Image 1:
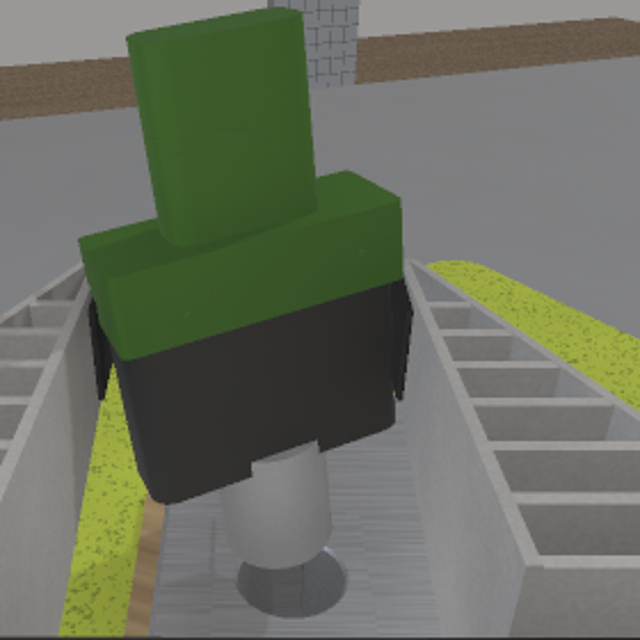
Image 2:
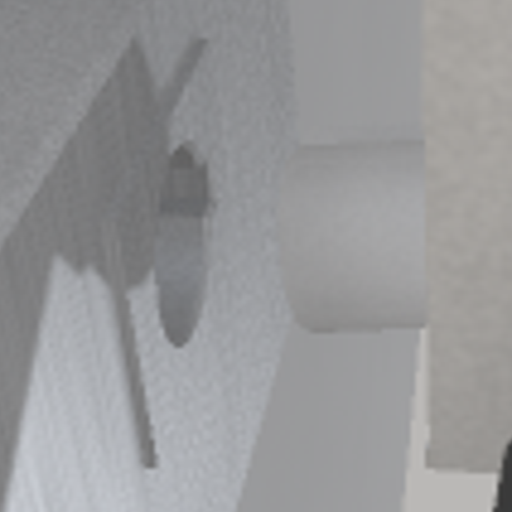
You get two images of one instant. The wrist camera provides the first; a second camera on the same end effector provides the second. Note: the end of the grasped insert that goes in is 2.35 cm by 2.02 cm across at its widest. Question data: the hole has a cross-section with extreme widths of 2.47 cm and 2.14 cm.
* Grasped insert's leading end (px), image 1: [279, 532]
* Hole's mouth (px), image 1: [291, 575]
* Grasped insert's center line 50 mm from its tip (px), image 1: [249, 299]
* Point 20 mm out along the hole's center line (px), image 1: [293, 496]
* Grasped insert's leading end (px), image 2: [302, 239]
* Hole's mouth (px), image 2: [185, 243]
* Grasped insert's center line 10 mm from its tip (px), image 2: [396, 234]
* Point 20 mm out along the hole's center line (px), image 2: [373, 251]
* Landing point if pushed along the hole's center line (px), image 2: [177, 234]
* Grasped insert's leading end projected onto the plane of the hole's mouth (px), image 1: [278, 582]

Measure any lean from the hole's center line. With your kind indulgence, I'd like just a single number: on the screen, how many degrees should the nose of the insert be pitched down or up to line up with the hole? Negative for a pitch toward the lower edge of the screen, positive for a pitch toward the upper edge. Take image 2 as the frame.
+5°

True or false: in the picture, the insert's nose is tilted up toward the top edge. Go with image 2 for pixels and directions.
False

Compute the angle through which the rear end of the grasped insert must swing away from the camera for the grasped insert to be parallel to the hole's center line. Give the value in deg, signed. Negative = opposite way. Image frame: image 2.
4

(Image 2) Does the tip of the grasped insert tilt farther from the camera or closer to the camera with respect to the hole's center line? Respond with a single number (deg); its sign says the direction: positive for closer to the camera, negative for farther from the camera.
-4

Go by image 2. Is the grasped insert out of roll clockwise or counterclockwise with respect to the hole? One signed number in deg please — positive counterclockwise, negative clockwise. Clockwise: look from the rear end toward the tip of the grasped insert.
23

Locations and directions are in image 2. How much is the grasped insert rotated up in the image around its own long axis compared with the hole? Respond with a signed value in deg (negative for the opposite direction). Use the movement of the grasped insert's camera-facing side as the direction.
-23

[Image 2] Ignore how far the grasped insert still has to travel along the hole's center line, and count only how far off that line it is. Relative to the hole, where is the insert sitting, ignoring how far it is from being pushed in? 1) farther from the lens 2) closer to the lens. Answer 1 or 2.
2

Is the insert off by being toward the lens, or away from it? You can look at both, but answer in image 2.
Toward the lens, 3.2 mm.
